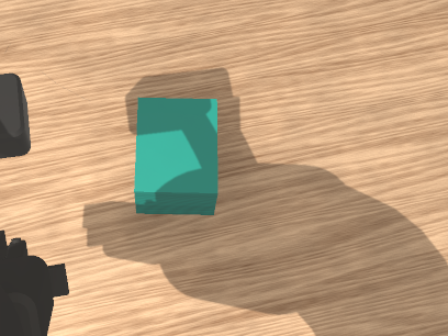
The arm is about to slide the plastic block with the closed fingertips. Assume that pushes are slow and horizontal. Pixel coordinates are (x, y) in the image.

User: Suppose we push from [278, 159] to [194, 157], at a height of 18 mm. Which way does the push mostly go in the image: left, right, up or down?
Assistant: left

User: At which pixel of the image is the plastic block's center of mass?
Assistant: [176, 156]

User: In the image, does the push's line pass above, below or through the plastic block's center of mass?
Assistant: Through it

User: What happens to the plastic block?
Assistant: It slides along with almost no turn.
